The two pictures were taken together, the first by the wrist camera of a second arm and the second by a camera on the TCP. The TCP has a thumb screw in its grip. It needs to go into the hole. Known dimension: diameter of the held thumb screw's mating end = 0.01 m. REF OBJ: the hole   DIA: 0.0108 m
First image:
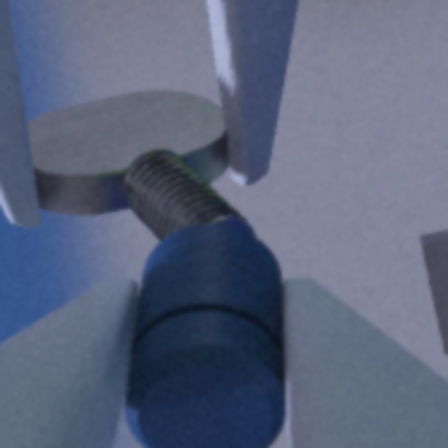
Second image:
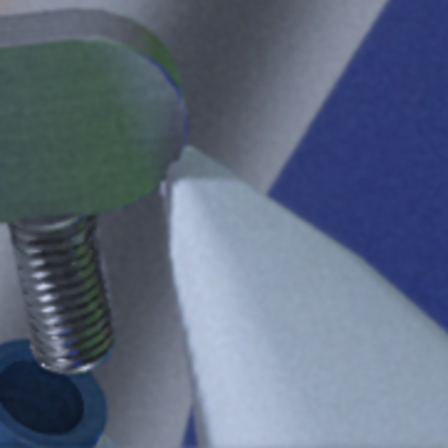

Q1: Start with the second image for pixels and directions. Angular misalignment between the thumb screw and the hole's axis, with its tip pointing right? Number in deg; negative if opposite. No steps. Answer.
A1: 27
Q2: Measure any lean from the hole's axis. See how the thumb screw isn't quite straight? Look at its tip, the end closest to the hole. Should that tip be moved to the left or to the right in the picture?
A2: Left
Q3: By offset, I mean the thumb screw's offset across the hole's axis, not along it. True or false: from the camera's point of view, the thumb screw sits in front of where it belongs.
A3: False
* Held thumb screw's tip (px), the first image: x=223, y=253
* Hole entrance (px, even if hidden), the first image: x=212, y=280
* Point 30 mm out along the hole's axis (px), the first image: x=219, y=154
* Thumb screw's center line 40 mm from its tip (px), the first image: x=99, y=124
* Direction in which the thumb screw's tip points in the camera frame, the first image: [0.48, 0.39, -0.79]
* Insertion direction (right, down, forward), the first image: [0.00, 0.47, -0.88]
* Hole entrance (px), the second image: x=43, y=391
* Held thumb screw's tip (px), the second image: x=74, y=345
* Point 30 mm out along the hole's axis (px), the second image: x=141, y=199
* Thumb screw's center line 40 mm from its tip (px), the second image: x=22, y=46
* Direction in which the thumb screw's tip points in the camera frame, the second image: [0.12, 0.89, 0.44]
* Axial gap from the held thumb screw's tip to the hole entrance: 7 mm
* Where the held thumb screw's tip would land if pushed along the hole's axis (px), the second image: x=52, y=387
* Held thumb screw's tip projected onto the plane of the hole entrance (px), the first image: x=222, y=287
